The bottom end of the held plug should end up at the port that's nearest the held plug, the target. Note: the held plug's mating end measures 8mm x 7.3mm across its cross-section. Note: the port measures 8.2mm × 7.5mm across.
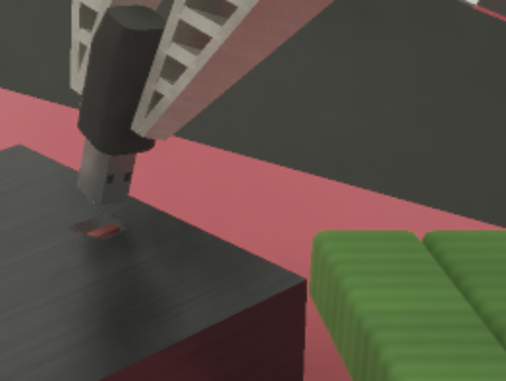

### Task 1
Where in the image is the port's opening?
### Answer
(102, 226)

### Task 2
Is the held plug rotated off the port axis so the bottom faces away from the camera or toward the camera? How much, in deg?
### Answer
5.4° away

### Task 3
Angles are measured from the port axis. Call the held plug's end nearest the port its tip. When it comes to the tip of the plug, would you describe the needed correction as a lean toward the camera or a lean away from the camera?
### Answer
Toward

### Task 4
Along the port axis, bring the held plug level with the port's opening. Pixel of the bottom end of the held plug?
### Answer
(105, 218)

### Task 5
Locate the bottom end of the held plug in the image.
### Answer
(104, 194)

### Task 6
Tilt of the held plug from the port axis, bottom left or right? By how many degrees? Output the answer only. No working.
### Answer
10.5° left

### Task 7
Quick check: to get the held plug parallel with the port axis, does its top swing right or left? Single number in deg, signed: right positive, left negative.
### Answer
-10.5

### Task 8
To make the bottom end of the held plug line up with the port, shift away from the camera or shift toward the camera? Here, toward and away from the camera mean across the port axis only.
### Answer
Toward

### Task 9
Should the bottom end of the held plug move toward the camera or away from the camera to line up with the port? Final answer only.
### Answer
Toward
